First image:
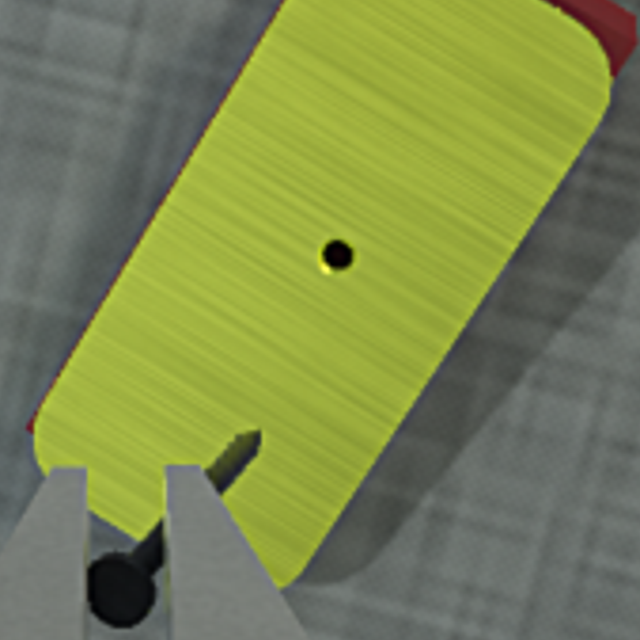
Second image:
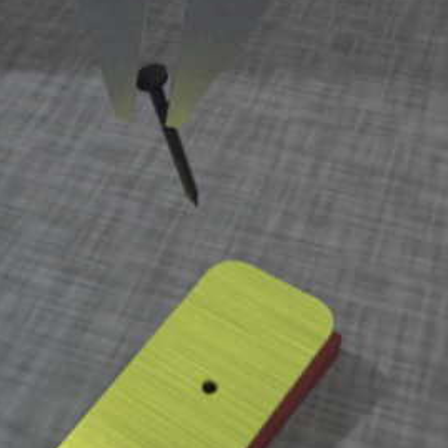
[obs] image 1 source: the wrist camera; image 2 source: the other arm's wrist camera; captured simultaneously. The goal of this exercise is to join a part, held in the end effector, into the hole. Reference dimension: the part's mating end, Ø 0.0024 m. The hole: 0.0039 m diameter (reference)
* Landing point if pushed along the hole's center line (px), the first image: [320, 230]
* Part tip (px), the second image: [196, 206]
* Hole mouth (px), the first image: [337, 257]
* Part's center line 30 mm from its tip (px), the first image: [120, 587]
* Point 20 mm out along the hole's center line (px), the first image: [324, 310]
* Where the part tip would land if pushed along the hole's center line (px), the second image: [202, 375]
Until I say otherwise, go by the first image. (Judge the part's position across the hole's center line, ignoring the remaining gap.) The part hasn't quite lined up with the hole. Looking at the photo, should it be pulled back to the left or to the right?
It should be pulled back to the right.
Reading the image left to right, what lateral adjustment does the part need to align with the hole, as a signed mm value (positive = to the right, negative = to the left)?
+2.7 mm
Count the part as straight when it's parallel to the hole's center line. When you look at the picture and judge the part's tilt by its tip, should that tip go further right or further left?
The tip should go further left.
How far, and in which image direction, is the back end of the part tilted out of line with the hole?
12° to the left
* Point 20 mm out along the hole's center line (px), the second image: [208, 343]
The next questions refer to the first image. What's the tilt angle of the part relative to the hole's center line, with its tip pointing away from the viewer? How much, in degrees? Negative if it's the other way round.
-4
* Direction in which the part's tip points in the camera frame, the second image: [0.31, 0.49, 0.81]
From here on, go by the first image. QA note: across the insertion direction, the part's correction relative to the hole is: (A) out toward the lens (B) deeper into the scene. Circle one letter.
B
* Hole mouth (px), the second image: [209, 386]
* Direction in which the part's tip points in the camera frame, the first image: [0.37, -0.19, 0.91]
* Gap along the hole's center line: 62.8 mm
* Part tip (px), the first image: [260, 430]
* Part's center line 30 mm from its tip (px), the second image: [152, 79]
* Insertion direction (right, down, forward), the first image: [0.16, -0.19, 0.97]
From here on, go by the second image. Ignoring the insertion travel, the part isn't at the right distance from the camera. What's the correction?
Bring it closer to the camera.
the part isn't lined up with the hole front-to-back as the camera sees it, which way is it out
back, away from the camera
